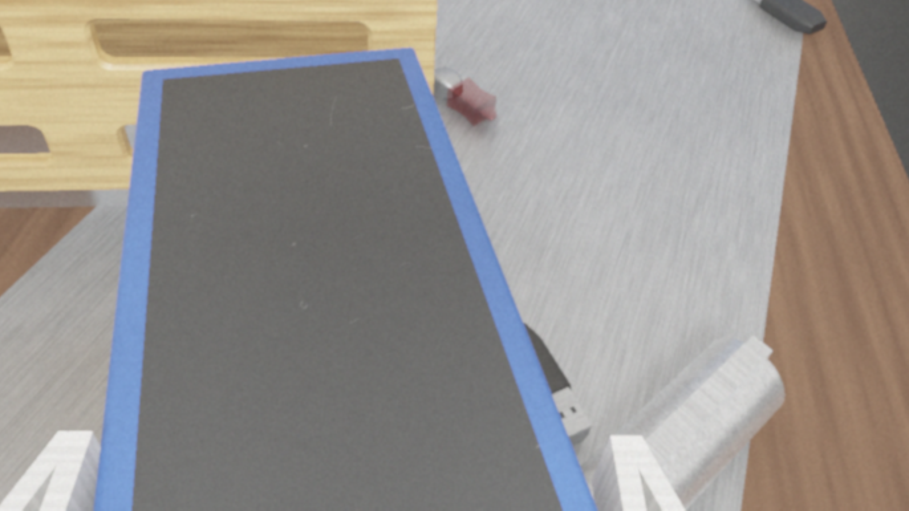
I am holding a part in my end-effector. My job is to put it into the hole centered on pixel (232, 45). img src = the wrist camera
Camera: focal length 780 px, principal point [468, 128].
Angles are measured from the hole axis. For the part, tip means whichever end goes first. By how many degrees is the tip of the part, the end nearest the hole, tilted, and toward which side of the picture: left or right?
9° to the left
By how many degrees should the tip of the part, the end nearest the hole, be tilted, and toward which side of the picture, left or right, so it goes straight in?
9° to the right
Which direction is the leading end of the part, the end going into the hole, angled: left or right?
left
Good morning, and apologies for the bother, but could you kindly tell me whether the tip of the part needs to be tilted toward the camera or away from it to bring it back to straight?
Toward
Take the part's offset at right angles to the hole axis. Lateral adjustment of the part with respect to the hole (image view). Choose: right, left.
Left
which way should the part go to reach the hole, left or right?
left
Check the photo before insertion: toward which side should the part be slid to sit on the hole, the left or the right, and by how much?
The left, 11.4 mm
